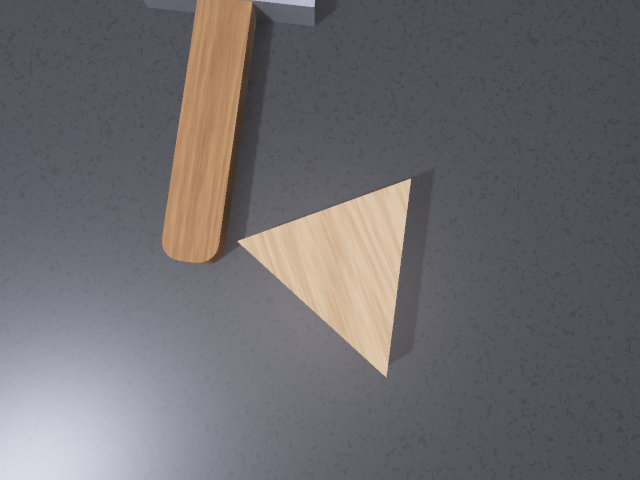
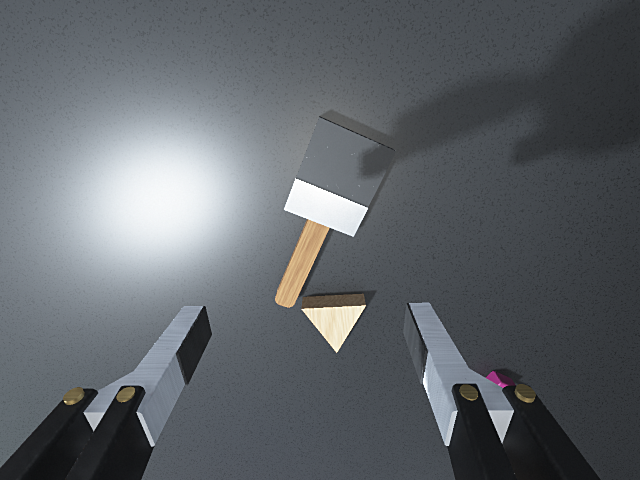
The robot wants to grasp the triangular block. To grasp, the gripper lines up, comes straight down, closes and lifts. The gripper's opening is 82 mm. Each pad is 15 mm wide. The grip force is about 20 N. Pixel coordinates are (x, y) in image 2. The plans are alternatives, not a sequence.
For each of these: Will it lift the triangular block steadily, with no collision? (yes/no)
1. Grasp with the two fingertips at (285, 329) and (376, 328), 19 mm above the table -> no
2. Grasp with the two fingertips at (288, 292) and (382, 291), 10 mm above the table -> no
